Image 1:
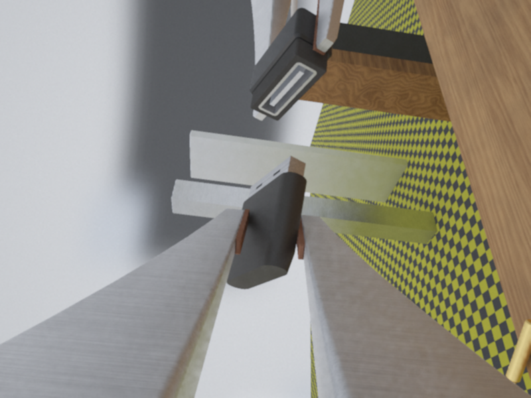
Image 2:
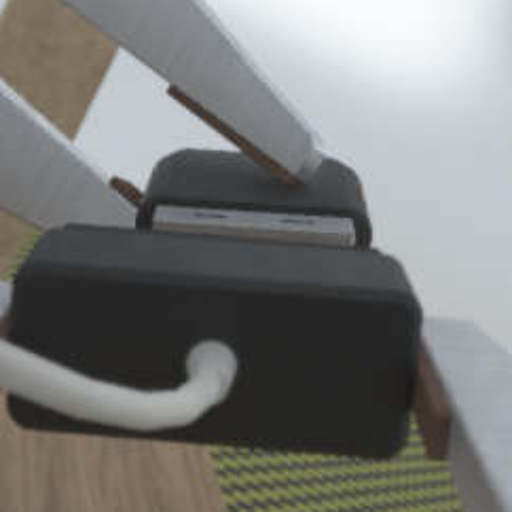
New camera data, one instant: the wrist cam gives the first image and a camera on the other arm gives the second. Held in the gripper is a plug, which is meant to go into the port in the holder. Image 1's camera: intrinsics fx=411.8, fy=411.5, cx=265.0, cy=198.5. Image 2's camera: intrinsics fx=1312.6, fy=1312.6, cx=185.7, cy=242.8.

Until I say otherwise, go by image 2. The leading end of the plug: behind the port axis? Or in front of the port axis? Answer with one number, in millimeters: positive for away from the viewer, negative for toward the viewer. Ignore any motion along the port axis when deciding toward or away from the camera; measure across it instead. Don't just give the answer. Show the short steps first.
Image 2: leading end at [252, 247], port at [217, 294]
Image 1: leading end at [276, 175], port at [285, 91]
Let g be the gap along the axis, d the offset away from image 2's camera, and s the offset to the right in image 2
s ≈ 4.1 mm
In image 2 it looks 6.9 mm out along the axis: 0.27 g - 0.96 d + 0.05 s = 6.9
In image 1 it looks 29.3 mm out along the axis: 0.72 g + 0.34 d + 0.6 s = 29.3
Solving: g = 35.8 mm, d = 3.1 mm
Final answer: 3.1
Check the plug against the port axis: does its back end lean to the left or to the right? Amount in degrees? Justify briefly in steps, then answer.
Leading end at [252, 247]
30 mm back along its center line: [255, 190]
If it were straight, that would be at [251, 202]
The difference has a component of 3.8 px to the right
At about 6.27 px/mm, that's 3.8 / 6.27 = 0.6 mm
Its back end leans asin(0.6 / 30) = 1° that way, so its leading end points to the left
Final answer: right, 1°
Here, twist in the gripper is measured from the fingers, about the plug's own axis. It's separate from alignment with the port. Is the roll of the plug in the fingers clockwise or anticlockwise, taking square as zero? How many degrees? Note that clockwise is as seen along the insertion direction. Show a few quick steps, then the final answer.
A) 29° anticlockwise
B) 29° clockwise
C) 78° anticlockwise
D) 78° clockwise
Across its leading end, its midline runs from [151, 240] to [353, 254]
Square in the fingers, that would run from [166, 194] to [335, 299]
So it's rolled about 29° clockwise
Final answer: B
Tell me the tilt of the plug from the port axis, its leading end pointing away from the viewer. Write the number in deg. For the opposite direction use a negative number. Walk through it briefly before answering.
Leading end at [252, 247]
30 mm back along its center line: [255, 190]
If it were straight, that would be at [251, 202]
The difference has a component of 11.9 px toward the viewer
At about 6.14 px/mm, that's 11.9 / 6.14 = 1.9 mm
Its back end leans asin(1.9 / 30) = 4° that way, so its leading end points away from the viewer
Final answer: 4
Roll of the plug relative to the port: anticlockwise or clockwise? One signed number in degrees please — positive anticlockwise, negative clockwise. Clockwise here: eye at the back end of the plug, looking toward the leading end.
-1
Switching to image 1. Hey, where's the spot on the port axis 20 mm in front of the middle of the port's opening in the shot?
[280, 132]
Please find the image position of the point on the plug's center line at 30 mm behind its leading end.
[260, 252]
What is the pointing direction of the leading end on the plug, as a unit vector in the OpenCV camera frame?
[0.19, -0.85, 0.49]
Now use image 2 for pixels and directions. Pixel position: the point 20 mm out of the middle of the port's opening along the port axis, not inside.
[220, 251]
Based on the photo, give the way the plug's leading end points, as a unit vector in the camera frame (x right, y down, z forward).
[-0.07, 0.30, -0.95]
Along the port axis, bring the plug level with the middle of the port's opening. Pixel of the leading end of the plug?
[253, 323]
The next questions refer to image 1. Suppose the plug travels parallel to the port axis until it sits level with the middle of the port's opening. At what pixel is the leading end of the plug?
[286, 100]
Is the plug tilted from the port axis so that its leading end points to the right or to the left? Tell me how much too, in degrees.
right, 4°
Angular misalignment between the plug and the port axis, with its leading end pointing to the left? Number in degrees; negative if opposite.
-4
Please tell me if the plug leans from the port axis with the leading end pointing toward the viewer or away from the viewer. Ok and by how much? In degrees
away, 1°
